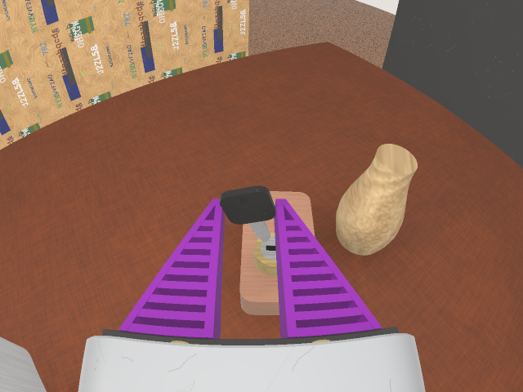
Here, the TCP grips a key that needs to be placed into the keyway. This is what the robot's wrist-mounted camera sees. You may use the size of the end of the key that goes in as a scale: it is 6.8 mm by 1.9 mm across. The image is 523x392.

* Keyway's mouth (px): (274, 248)
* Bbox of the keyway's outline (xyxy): [266, 245, 282, 250]
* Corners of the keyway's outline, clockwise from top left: (266, 245), (282, 245), (282, 250), (266, 250)
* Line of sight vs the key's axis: 31 deg
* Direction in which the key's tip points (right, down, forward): [0.24, 0.59, 0.77]
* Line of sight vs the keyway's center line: 31 deg
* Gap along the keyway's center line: 2.2 mm
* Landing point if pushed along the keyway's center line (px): (264, 242)
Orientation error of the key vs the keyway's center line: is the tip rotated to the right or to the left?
Right
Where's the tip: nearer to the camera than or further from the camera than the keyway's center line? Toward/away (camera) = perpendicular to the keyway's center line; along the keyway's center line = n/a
Further
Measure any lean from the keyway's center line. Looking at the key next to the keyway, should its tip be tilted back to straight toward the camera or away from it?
Its tip should be tilted back toward the camera.
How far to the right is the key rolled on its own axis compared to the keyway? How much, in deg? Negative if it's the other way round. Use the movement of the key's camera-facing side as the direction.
2
